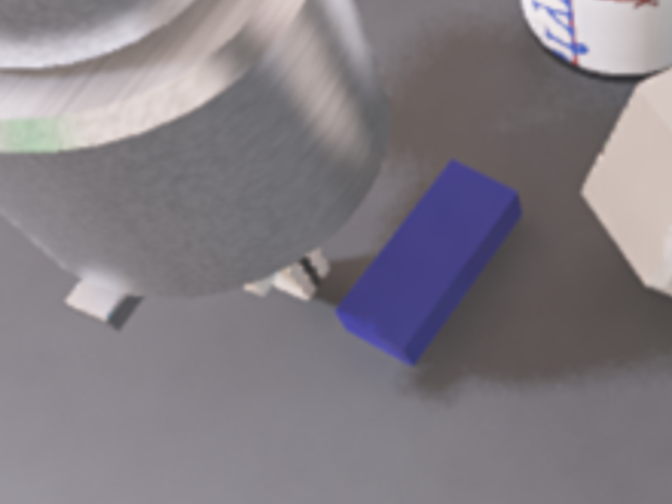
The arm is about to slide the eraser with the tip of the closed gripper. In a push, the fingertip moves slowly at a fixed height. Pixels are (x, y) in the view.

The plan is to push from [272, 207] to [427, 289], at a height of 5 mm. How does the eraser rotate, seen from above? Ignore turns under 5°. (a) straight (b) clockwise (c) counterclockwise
c
